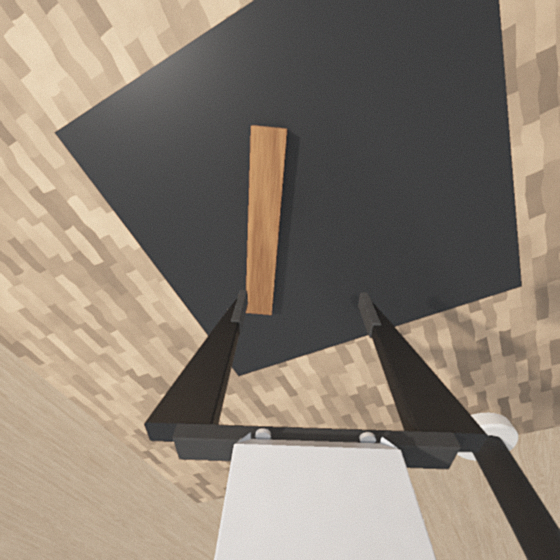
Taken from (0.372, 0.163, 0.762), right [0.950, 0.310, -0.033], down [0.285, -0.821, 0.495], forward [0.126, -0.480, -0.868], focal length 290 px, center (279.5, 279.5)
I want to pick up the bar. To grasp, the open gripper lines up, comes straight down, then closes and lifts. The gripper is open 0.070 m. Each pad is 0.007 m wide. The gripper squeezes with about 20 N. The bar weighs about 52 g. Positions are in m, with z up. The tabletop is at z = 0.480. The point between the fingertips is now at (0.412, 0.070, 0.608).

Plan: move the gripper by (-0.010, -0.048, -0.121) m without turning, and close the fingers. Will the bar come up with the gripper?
Yes

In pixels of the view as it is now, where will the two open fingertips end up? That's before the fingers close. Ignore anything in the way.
(242, 268) and (307, 269)

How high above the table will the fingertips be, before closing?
0.007 m

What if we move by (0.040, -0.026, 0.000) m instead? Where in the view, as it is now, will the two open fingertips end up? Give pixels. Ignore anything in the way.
(293, 342) and (394, 344)

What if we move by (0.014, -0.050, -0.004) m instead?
(250, 352) and (345, 355)
